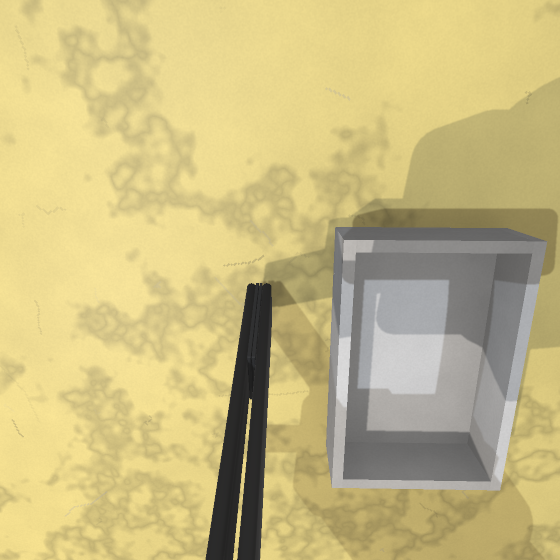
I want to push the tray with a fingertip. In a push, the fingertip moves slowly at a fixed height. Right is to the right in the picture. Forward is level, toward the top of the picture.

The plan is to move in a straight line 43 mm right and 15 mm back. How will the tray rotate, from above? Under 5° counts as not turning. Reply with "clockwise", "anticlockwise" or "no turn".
no turn
